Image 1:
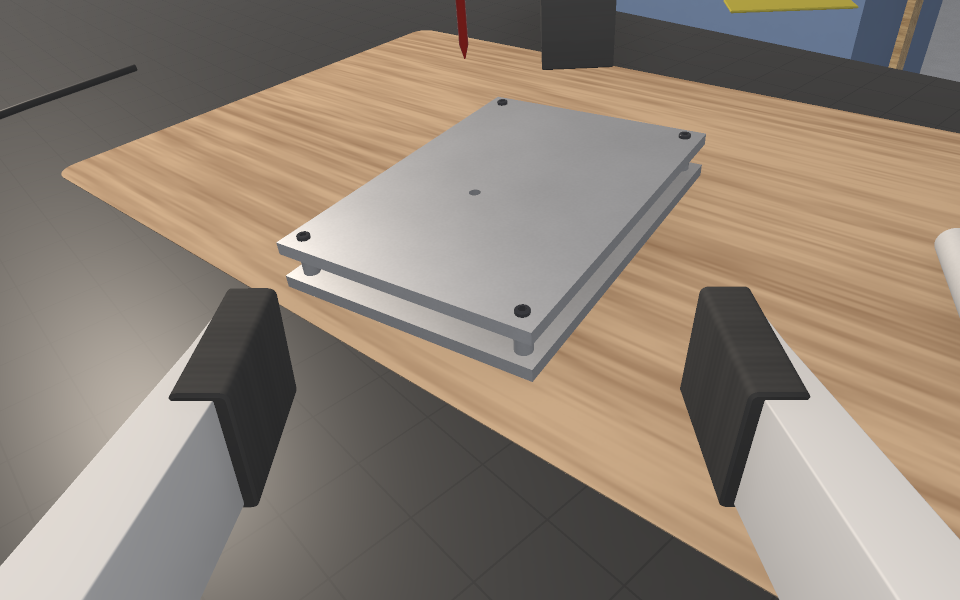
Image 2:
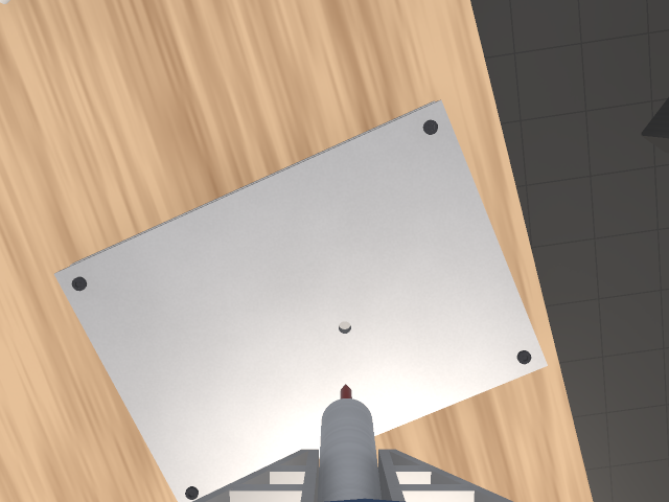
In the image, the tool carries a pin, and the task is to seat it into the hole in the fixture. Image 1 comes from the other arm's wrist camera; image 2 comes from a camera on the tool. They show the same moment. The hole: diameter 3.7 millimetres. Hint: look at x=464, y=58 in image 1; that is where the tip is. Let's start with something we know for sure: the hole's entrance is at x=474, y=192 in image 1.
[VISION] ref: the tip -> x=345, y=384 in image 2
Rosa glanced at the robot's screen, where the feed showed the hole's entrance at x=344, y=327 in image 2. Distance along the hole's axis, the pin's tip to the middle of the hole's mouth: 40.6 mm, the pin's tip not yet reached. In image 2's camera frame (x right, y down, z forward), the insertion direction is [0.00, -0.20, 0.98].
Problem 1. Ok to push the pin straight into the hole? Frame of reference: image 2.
Yes. It's lined up and straight, so push it straight in.
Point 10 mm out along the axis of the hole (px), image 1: x=472, y=162
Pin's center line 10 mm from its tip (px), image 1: x=461, y=20
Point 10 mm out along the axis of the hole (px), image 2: x=345, y=339
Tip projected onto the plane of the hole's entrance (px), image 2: x=343, y=328
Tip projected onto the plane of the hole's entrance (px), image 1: x=475, y=191
